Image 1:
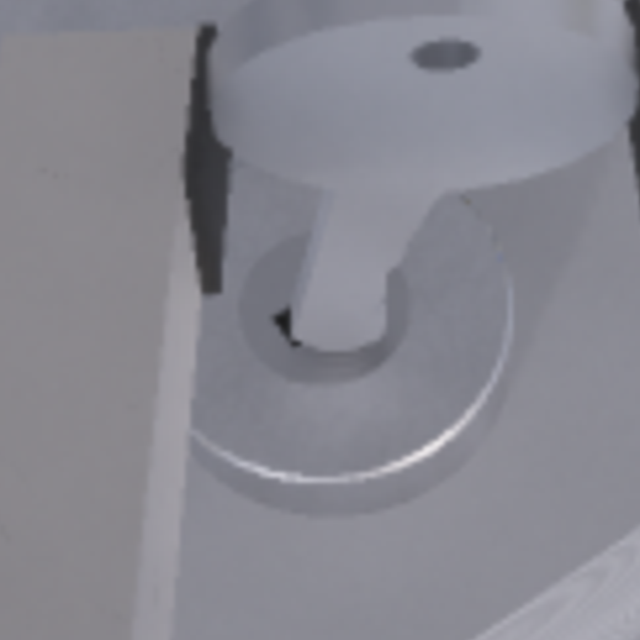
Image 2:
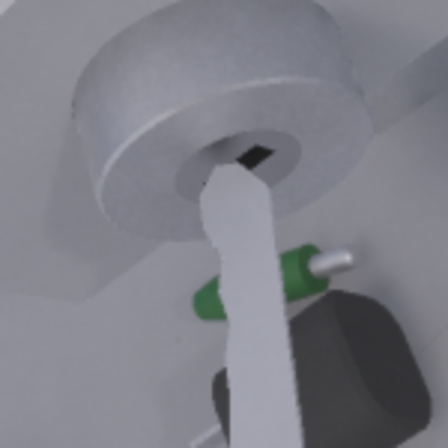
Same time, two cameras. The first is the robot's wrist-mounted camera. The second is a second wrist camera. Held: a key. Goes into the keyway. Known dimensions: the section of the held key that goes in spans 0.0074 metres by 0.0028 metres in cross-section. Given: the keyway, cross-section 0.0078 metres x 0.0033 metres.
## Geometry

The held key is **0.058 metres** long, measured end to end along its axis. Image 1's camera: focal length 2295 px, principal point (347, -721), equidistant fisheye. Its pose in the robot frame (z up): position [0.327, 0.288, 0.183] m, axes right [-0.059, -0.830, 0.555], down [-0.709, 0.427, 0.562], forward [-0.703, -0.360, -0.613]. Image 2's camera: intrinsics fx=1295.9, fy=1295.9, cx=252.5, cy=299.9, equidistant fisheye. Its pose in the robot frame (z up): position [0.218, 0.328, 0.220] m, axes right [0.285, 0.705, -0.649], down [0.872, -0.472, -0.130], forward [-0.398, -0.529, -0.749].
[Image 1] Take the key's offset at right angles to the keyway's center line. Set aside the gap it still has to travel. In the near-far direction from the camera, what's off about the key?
It's too near the camera.
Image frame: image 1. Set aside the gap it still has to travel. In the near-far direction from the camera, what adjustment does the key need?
Move it farther from the camera.
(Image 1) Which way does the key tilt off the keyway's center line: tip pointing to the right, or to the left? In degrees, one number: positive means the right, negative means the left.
-10
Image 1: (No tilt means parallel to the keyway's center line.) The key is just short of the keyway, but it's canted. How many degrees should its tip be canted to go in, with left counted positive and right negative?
-10°
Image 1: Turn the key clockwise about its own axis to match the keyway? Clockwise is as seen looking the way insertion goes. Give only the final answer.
No
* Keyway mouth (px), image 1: (324, 307)
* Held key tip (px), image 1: (335, 334)
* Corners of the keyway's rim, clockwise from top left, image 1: (270, 317), (354, 265), (378, 296), (293, 349)
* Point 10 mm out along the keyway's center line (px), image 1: (315, 264)
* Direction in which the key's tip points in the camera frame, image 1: [-0.12, 0.72, 0.69]
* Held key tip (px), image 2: (228, 170)
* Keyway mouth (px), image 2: (238, 168)
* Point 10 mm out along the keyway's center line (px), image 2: (267, 253)
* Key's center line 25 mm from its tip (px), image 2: (258, 413)
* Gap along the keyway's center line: 1.5 mm
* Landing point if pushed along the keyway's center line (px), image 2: (224, 157)
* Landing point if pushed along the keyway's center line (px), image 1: (337, 340)
